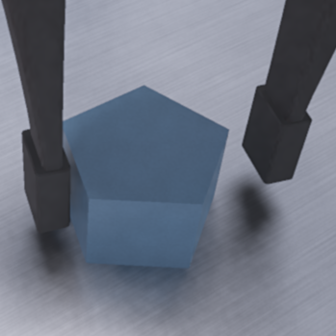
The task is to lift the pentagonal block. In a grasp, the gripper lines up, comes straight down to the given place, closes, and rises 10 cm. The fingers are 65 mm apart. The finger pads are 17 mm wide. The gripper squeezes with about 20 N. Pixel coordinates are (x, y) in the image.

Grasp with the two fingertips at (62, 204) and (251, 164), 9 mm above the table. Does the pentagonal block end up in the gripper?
Yes.
